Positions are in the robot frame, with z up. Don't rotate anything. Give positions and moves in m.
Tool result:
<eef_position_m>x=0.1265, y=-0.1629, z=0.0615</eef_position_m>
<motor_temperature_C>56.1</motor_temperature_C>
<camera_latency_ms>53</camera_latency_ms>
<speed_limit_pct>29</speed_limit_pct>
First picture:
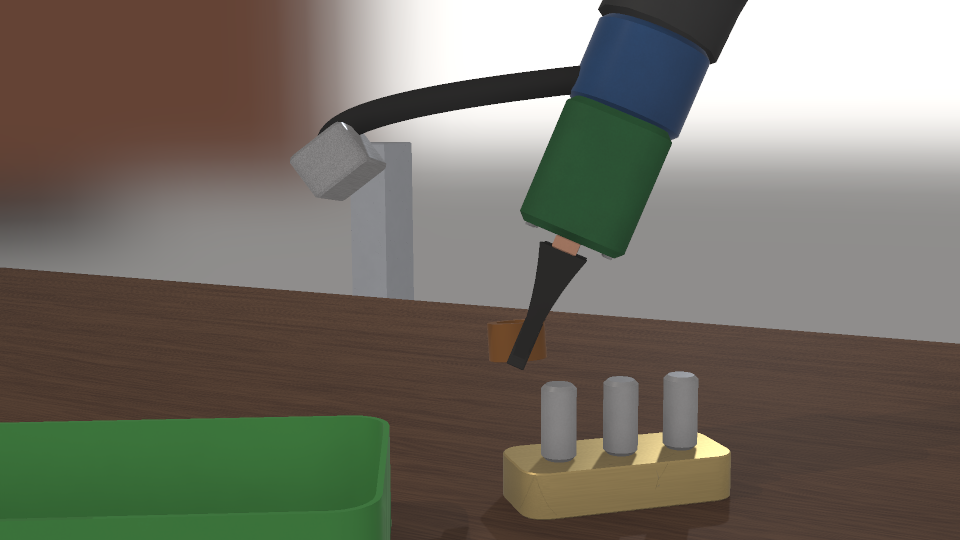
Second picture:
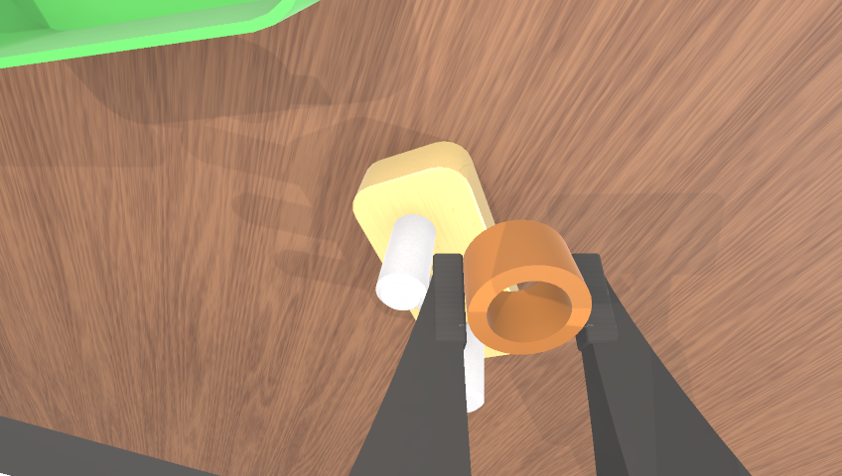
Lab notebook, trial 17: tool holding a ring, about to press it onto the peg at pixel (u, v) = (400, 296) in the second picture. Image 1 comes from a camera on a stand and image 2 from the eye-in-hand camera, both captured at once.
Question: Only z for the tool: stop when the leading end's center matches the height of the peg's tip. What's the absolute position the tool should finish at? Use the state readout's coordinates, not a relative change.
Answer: x=0.1265, y=-0.1629, z=0.0571
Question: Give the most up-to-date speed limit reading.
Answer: 29%
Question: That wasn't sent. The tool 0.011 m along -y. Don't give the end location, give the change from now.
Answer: x=0.0000, y=-0.0110, z=0.0000
